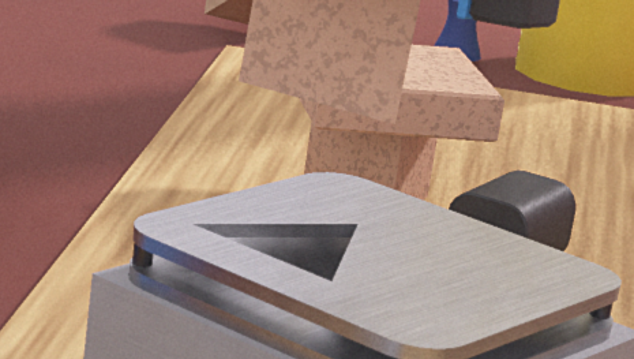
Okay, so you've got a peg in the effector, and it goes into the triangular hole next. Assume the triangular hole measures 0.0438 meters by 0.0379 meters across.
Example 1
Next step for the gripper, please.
Swing the peg's tail end 3° left and 5° to the near side, pivoting on its bottom. Roll it 10° clockwise, as seen from its tail end. Shift the peg 5.6 mm left and 2.6 mm to the near side. Then slide it straight in.
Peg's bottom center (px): [339, 98]
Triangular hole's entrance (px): [293, 242]
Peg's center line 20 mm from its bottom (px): [355, 13]
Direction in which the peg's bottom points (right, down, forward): [-0.15, 0.94, 0.30]
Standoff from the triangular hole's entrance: 35.9 mm
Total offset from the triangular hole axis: 6.2 mm
